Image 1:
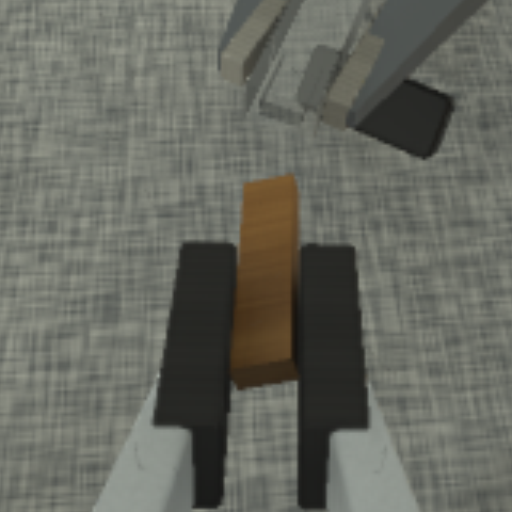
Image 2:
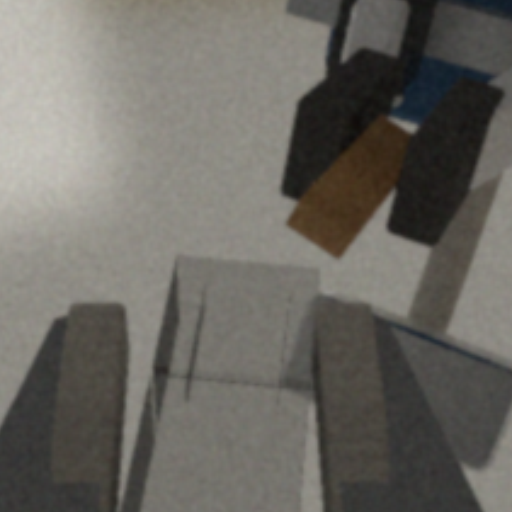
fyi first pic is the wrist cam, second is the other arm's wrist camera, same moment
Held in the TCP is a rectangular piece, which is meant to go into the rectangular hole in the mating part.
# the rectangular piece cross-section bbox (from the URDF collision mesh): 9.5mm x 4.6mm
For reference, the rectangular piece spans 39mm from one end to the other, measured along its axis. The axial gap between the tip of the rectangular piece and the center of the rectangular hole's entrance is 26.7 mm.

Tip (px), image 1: x=271, y=188
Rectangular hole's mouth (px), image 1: x=279, y=113
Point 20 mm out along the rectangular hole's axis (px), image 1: x=245, y=187
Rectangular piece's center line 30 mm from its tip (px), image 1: x=266, y=322
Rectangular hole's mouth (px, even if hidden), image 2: x=247, y=296
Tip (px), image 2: x=318, y=230
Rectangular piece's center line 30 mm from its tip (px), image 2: x=381, y=157
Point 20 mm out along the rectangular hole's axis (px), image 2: x=264, y=184
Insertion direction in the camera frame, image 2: [-0.13, 0.73, -0.67]
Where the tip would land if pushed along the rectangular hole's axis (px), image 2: x=305, y=375
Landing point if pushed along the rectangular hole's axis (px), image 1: x=317, y=83
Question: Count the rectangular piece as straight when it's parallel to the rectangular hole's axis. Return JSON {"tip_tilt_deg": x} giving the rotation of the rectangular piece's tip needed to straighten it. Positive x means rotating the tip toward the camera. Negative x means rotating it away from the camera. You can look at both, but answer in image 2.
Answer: {"tip_tilt_deg": -15}
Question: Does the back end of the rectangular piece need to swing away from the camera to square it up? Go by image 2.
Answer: No
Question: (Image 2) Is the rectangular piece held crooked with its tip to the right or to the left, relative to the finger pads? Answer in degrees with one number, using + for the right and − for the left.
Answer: 0
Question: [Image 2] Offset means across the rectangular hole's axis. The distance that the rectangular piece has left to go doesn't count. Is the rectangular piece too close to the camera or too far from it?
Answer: Too far
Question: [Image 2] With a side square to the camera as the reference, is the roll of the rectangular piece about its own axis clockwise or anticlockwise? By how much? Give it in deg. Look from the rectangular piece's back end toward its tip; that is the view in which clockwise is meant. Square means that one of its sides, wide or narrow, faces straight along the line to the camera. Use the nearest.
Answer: Clockwise, 8°
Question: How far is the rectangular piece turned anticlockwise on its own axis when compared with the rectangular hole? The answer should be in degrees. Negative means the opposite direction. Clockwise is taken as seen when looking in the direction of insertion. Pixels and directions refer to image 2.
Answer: 20
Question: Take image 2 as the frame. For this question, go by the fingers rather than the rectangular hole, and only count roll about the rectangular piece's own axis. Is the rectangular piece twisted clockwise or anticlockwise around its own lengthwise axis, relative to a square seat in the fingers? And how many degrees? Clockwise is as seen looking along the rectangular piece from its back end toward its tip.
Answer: Anticlockwise, 16°
